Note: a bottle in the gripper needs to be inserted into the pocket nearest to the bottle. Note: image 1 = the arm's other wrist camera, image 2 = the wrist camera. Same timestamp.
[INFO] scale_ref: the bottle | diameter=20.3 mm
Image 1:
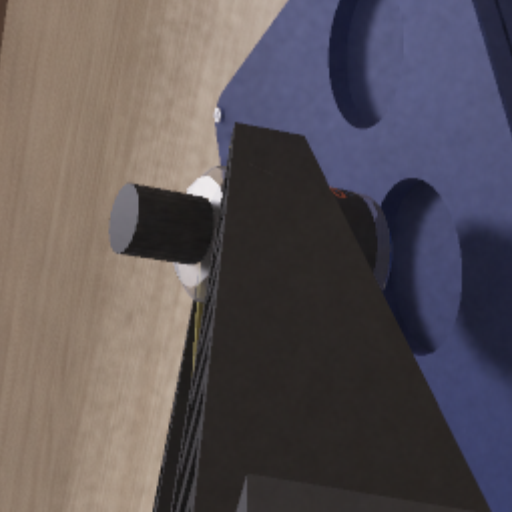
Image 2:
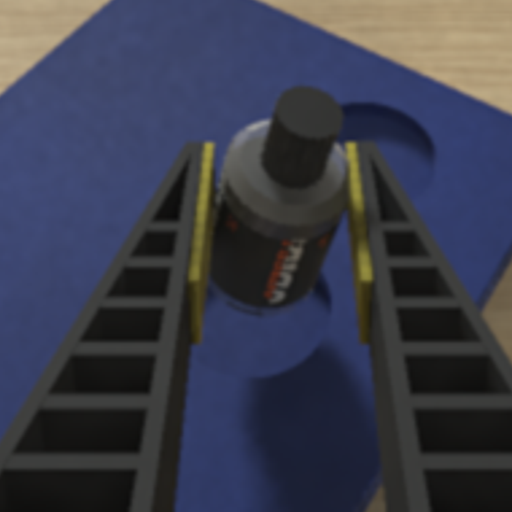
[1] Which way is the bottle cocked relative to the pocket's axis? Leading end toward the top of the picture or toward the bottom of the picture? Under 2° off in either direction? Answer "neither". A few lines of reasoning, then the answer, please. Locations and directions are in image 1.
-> Leading end at (361, 258)
30 mm back along its center line: (195, 230)
If it were straight, that would be at (183, 262)
The difference has a component of 31.5 px toward the top of the picture
At about 6.83 px/mm, that's 31.5 / 6.83 = 4.6 mm
Its tail end leans asin(4.6 / 30) = 9° that way, so its leading end points toward the bottom of the picture
Answer: Down
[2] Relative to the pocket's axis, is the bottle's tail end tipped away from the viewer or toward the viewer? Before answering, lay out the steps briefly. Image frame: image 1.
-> If it were straight, the bottle would be seen about 62° from end-on
It's seen about 55° from end-on
Its tail end leans 62 - 55 = 7° toward the viewer, so its leading end points away from the viewer
Answer: Toward
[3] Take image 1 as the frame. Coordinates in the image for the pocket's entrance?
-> (413, 265)
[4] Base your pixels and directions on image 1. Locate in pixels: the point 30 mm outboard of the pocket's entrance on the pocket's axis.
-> (242, 269)
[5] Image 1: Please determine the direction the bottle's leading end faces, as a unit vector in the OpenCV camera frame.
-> [0.86, 0.23, 0.45]
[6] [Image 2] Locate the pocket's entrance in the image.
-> (251, 302)
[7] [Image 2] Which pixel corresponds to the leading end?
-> (256, 269)
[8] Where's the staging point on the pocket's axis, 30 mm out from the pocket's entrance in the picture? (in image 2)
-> (248, 199)
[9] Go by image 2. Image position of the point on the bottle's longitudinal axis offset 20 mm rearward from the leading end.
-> (280, 200)
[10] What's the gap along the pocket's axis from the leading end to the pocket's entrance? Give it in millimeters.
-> 9.6 mm
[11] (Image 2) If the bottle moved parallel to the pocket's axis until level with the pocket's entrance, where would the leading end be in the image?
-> (257, 299)
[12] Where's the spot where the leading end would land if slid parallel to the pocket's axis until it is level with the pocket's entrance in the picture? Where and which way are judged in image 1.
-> (413, 257)
